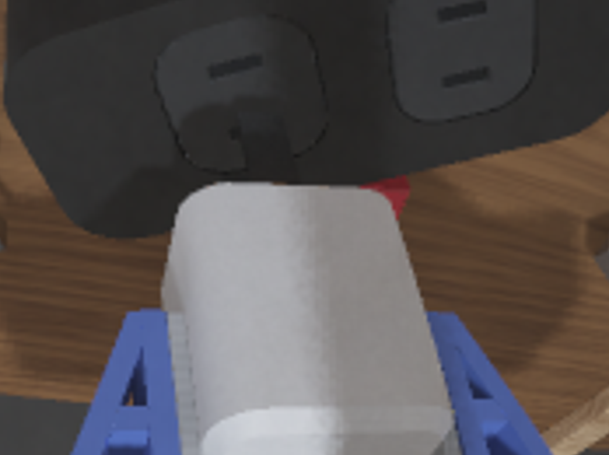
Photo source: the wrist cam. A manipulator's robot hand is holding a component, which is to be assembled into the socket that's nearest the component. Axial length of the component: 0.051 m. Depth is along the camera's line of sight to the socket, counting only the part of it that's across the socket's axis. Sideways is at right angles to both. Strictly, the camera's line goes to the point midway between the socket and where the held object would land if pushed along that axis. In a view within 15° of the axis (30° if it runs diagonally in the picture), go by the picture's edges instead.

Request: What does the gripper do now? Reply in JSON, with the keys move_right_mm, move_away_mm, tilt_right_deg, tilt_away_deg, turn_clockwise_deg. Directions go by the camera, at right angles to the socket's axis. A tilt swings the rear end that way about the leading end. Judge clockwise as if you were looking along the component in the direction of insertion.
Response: {"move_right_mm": 1.1, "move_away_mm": -3.4, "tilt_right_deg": 0, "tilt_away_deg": 0, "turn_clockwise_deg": -23}
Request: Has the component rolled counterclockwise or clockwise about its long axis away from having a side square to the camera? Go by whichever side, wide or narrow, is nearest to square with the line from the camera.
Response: Clockwise
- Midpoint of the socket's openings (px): x=244, y=100
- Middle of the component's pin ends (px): x=249, y=147
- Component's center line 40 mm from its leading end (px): x=301, y=394
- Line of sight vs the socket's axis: 43°
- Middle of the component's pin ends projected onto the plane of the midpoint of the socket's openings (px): x=242, y=118
